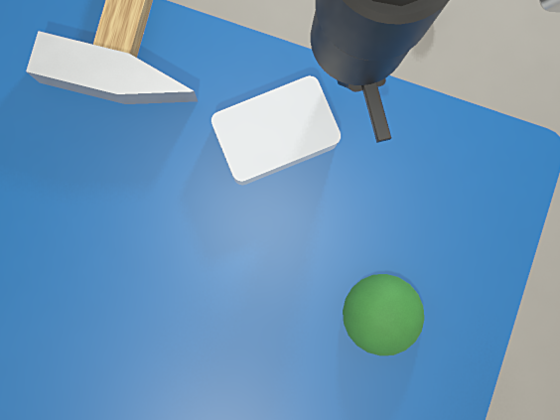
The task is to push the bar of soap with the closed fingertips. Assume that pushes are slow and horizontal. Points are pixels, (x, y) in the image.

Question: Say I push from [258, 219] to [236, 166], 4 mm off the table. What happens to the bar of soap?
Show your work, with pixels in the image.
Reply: In the image, it goes mostly up.
The center of mass is at [275, 131].
The push's line passes left of the center of mass.
Pushing up, left of the center of mass, turns it clockwise.
Answer: It slides, and turns clockwise by about 25° (seen from above).
